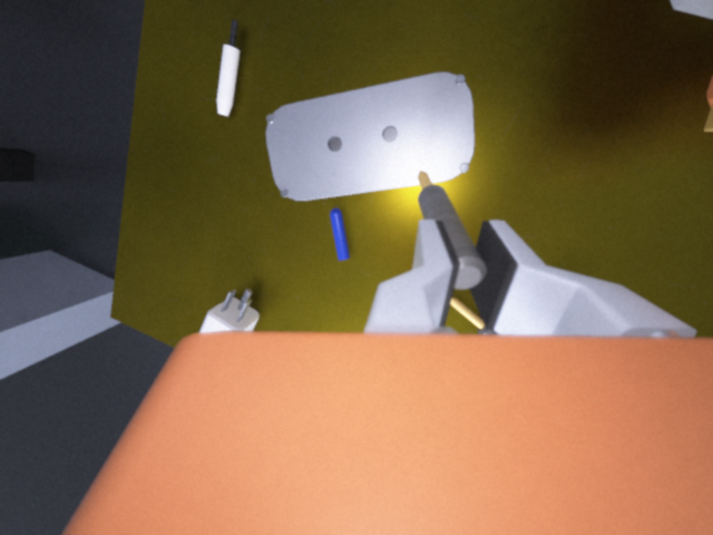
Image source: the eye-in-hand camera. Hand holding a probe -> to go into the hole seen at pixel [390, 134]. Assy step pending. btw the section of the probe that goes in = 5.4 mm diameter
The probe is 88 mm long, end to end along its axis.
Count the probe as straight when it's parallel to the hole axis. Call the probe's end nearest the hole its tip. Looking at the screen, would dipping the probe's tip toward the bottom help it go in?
Yes

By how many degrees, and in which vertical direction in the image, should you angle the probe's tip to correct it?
21° down

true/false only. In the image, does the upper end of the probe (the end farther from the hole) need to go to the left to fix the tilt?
true

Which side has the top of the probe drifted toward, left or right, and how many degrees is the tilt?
Right, 10°

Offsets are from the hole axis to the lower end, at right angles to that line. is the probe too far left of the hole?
no

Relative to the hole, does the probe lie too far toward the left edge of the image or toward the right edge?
It lies too far toward the right edge.

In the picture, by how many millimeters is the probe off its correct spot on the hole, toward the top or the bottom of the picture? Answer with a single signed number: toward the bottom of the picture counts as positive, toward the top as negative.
+18 mm

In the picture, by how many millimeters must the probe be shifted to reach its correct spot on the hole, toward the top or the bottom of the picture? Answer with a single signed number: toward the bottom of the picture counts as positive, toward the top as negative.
-18 mm
